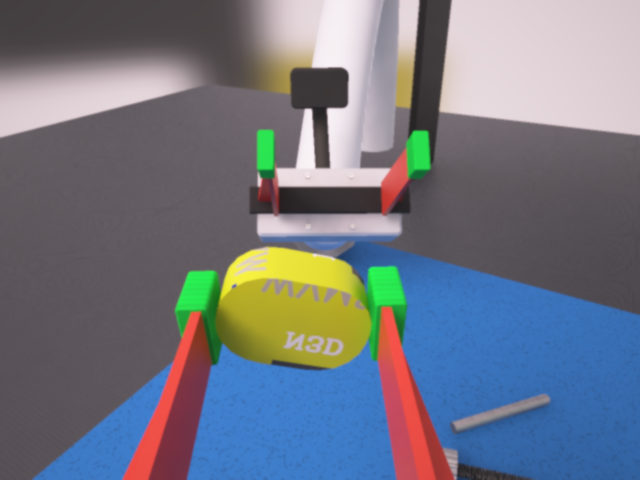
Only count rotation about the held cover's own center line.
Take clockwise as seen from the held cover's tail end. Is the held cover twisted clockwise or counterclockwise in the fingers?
clockwise
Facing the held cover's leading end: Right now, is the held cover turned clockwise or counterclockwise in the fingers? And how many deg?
14° counterclockwise
